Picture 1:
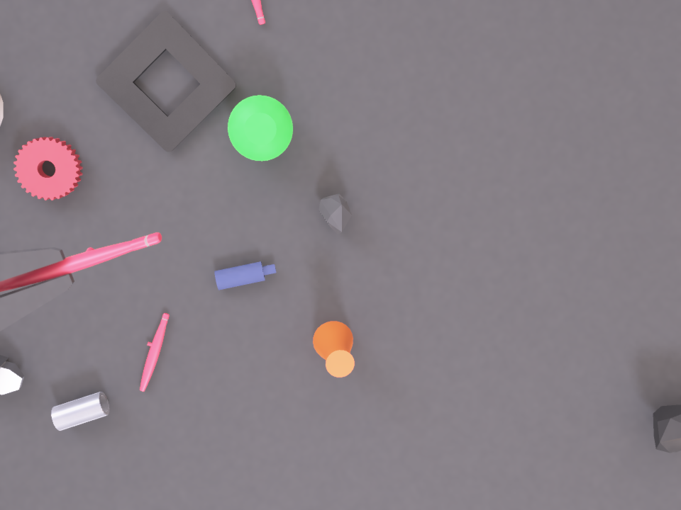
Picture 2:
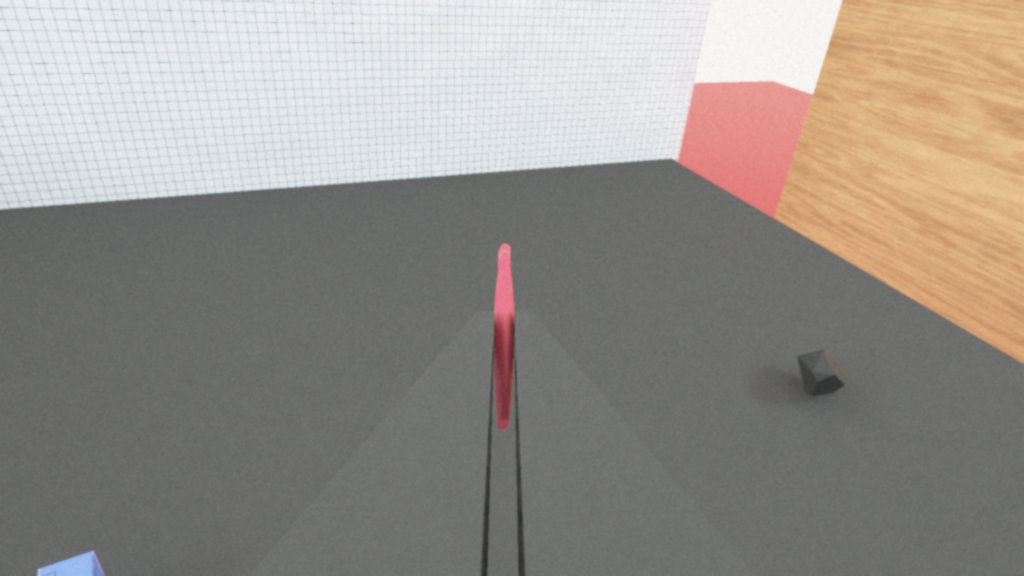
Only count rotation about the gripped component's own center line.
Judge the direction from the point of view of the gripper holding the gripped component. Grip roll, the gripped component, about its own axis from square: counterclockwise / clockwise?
clockwise
